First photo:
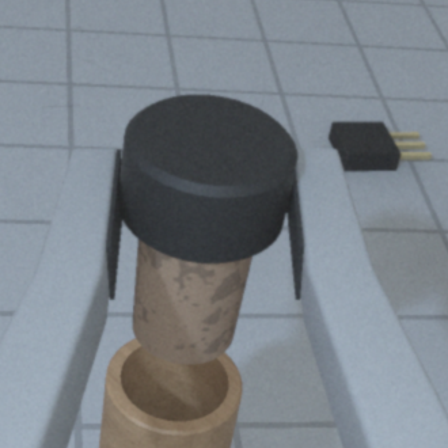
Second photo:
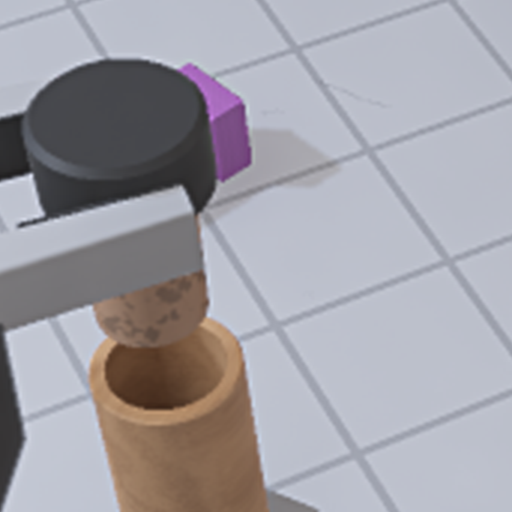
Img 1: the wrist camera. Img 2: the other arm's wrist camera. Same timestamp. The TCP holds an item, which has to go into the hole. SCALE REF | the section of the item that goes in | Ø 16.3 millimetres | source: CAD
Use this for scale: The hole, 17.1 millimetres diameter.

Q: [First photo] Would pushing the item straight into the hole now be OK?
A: Yes. It's lined up and straight, so push it straight in.
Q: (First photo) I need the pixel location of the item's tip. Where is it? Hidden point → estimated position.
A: (183, 326)
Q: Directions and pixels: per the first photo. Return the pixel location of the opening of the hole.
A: (174, 378)
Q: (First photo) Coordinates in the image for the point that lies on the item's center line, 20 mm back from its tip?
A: (199, 223)
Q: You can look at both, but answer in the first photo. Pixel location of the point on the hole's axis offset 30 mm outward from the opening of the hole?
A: (197, 232)
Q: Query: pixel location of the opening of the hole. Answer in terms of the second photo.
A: (166, 365)
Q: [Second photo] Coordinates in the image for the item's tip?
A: (152, 306)
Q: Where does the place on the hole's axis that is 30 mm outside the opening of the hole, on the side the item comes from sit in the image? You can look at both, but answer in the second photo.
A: (134, 207)
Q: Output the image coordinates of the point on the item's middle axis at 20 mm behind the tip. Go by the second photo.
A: (130, 197)
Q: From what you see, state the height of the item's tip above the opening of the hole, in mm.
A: 12
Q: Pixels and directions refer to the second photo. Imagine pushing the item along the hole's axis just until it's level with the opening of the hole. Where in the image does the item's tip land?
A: (163, 365)
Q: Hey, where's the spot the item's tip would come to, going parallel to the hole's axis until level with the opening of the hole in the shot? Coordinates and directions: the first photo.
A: (174, 380)
